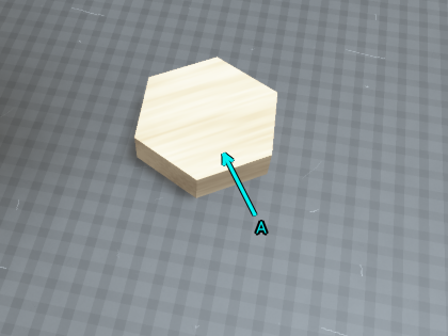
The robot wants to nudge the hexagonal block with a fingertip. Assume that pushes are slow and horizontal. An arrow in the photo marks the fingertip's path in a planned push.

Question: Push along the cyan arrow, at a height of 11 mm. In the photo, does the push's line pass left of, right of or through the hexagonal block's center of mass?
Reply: Through it

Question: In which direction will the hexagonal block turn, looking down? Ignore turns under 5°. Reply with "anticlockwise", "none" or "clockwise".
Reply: none
